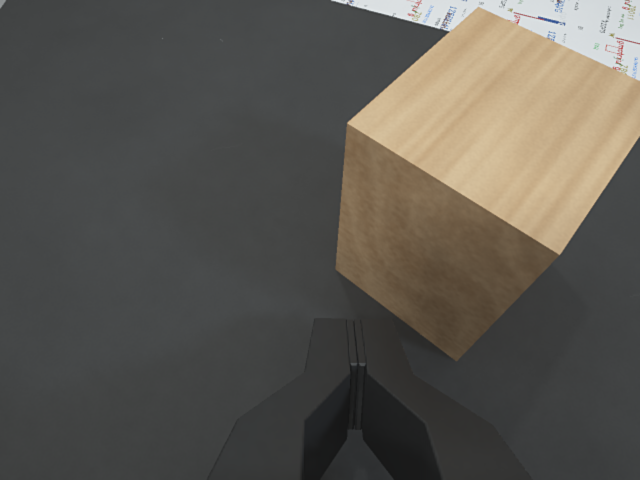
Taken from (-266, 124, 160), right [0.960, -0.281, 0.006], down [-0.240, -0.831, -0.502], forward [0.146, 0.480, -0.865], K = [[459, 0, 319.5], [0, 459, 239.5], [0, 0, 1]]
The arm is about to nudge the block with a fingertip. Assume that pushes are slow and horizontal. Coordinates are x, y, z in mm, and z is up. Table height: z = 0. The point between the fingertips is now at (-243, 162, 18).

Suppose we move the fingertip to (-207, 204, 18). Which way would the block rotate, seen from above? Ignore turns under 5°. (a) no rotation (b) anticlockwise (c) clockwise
c
